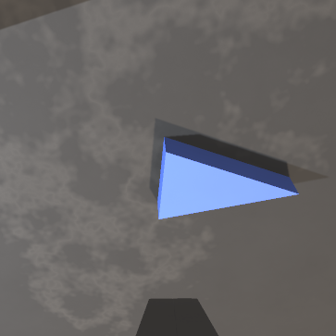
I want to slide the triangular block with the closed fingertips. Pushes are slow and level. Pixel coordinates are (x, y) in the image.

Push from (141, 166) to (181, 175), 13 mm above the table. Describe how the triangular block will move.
It slides along with almost no turn.
